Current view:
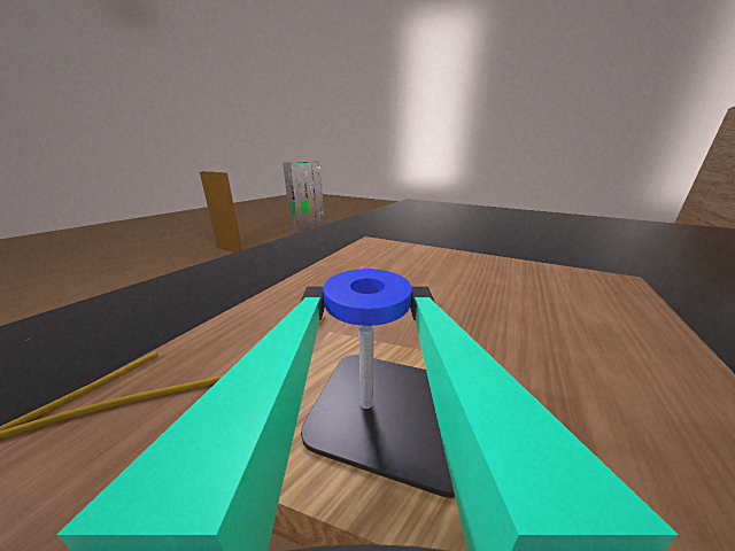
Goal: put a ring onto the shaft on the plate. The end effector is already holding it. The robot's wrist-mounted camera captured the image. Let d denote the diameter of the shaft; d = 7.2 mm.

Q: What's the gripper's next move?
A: It's lined up and straight, so slide it straight on.

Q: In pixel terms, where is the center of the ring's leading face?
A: (367, 301)

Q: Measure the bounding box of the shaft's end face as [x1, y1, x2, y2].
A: [360, 324, 372, 332]

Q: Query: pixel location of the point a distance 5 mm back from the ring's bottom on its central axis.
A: (367, 292)

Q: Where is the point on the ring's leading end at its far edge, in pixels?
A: (367, 282)

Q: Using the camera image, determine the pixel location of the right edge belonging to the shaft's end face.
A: (372, 328)

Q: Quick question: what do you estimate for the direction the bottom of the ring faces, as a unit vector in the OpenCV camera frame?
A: [0.00, 0.91, 0.41]

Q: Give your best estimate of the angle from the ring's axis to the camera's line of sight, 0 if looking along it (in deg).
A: 60°

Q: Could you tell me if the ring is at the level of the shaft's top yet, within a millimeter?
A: No

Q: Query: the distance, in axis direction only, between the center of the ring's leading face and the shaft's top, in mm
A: 14.3 mm

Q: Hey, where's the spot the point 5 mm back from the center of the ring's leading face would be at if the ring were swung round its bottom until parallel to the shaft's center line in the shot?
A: (367, 292)

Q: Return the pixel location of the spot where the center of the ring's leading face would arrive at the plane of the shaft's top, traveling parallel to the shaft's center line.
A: (367, 327)
